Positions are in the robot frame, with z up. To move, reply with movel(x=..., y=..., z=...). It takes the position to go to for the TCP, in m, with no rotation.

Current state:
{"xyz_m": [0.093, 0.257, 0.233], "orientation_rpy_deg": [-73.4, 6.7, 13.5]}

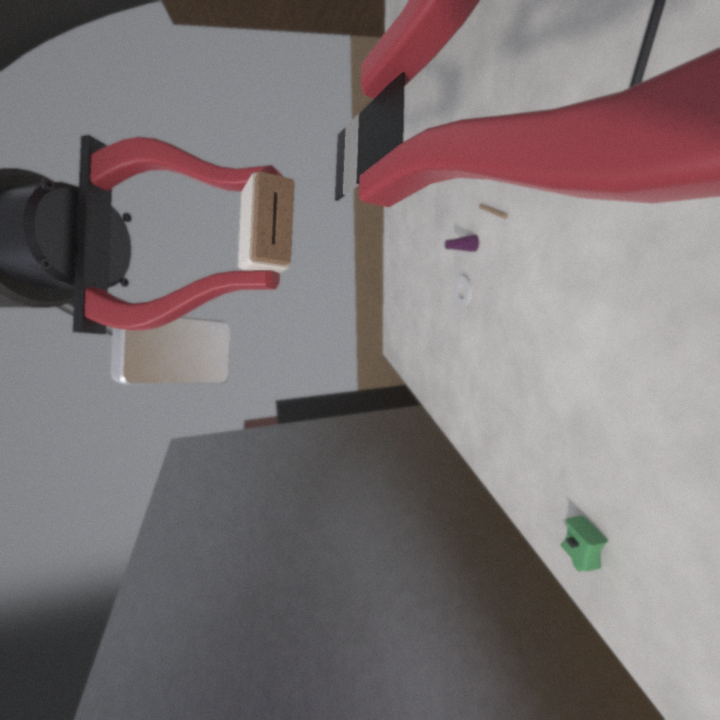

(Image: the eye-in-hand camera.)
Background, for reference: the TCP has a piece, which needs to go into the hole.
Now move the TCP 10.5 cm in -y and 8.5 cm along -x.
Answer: movel(x=0.008, y=0.152, z=0.233)
